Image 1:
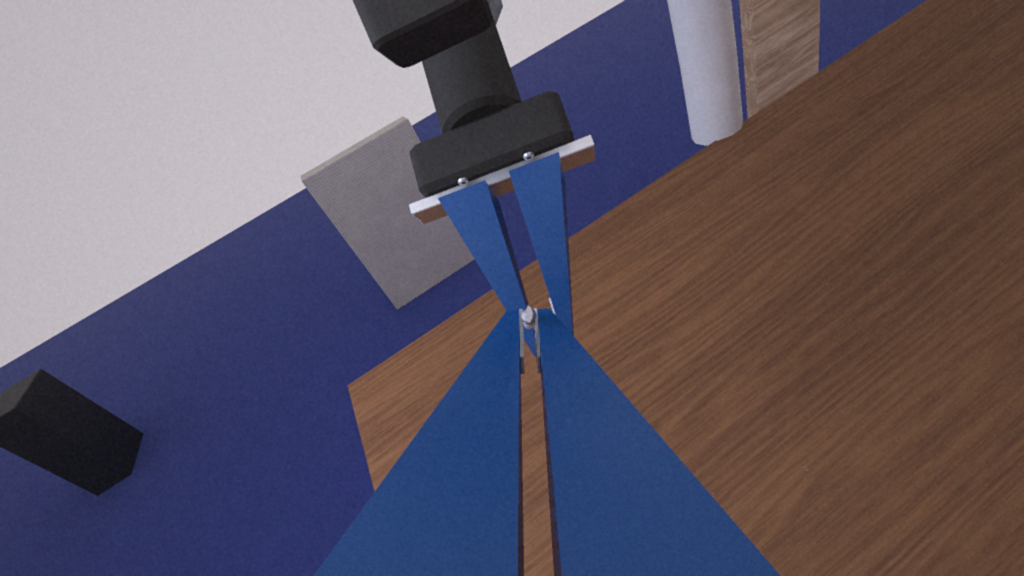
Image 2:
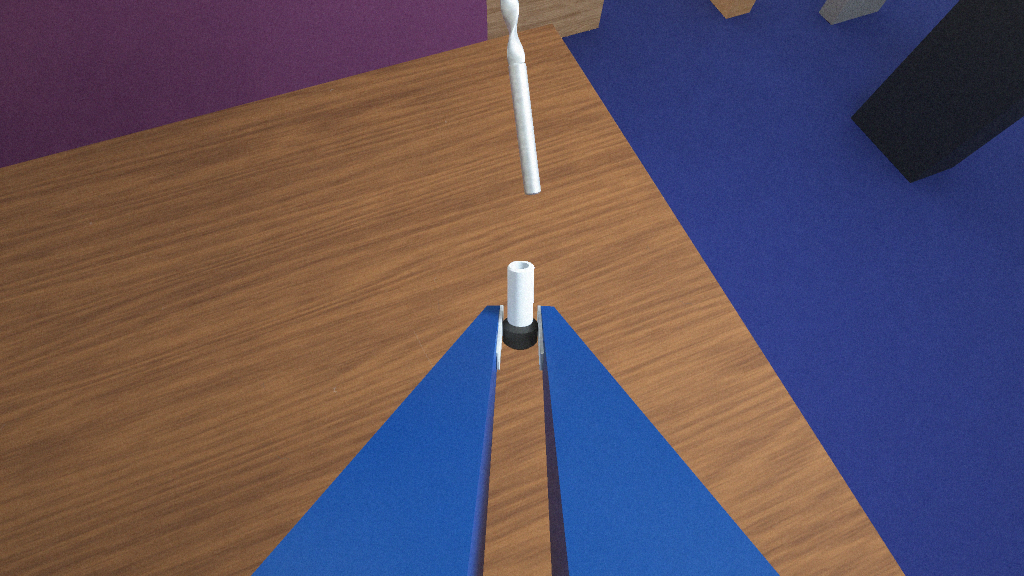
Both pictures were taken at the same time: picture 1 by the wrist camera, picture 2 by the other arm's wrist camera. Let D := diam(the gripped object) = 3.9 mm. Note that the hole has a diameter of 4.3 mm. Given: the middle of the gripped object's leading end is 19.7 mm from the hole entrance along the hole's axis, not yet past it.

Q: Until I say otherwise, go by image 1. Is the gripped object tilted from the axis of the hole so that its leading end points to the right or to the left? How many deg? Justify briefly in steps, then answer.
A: Leading end at [528, 323]
50 mm back along its center line: [528, 316]
If it were straight, that would be at [497, 303]
The difference has a component of 30.7 px to the right
At about 3.52 px/mm, that's 30.7 / 3.52 = 8.7 mm
Its tail end leans asin(8.7 / 50) = 10° that way, so its leading end points to the left
So: 10° left

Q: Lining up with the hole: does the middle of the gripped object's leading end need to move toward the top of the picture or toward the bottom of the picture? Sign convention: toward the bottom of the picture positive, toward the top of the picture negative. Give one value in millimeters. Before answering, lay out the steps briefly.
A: Leading end at [528, 323], hole at [544, 332]
Gap along the axis ≈ 19.7 mm
Pushed straight in, it lands at [536, 329]
Its miss has a component of 3.6 px toward the top of the picture
Scale that way ≈ 2.36 px/mm
Offset = 3.6 / 2.36 = 1.5 mm
So: 1.5

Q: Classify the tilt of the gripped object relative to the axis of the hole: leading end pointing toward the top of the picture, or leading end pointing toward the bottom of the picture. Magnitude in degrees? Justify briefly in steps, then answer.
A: Leading end at [528, 323]
50 mm back along its center line: [528, 316]
If it were straight, that would be at [497, 303]
The difference has a component of 14.0 px toward the bottom of the picture
At about 3.56 px/mm, that's 14.0 / 3.56 = 3.9 mm
Its tail end leans asin(3.9 / 50) = 4° that way, so its leading end points toward the top of the picture
So: 4° up

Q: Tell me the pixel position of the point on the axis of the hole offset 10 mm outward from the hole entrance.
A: [540, 330]

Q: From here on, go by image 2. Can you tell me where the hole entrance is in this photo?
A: [520, 265]

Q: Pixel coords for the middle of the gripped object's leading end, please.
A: [532, 193]

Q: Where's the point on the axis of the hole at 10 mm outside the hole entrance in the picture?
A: [521, 229]

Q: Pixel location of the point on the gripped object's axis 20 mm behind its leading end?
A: [521, 103]

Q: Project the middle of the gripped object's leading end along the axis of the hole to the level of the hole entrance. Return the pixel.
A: [530, 269]

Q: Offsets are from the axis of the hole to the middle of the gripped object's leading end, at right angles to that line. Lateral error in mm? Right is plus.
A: 2.6 mm
